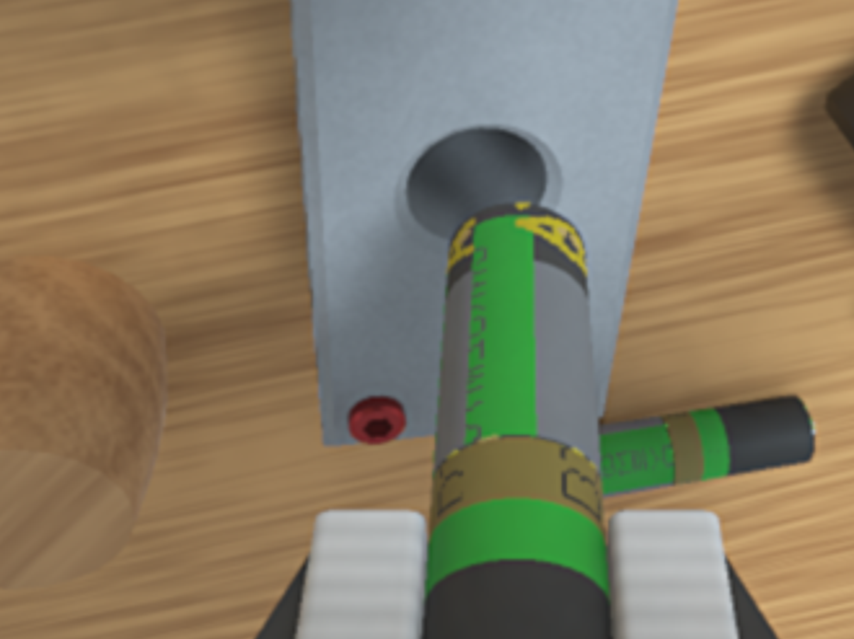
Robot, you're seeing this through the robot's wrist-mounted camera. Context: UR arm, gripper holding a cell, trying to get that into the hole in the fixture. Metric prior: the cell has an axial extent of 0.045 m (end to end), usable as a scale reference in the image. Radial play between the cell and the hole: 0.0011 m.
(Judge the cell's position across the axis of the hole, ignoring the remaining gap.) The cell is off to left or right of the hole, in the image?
Right
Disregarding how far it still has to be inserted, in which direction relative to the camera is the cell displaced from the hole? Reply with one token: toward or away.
toward
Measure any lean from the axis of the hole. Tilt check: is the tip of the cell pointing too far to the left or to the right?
right
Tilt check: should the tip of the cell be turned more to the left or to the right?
left
